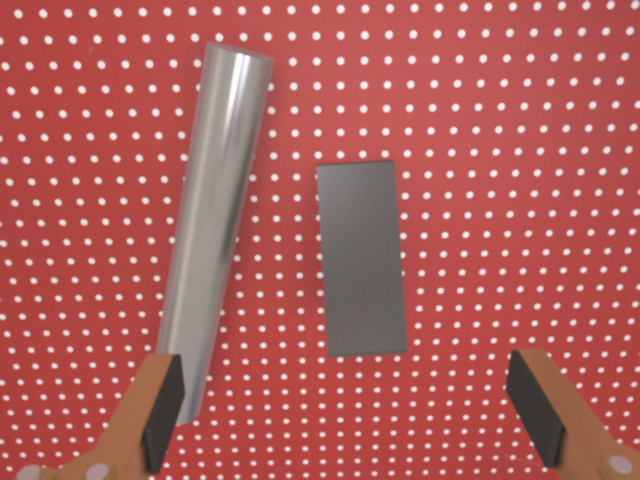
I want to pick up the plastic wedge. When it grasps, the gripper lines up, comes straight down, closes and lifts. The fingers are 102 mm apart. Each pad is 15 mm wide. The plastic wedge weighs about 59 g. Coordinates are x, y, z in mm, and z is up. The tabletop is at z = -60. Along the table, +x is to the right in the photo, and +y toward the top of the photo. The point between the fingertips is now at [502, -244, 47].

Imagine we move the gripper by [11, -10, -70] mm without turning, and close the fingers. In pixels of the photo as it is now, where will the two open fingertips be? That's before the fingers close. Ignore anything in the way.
[246, 295] and [477, 293]

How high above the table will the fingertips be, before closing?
37 mm

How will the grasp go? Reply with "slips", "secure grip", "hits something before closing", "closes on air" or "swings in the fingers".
closes on air

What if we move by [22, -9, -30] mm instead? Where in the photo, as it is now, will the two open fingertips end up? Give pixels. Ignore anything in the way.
[263, 342] and [536, 339]

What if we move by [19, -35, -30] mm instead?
[258, 398] and [518, 395]
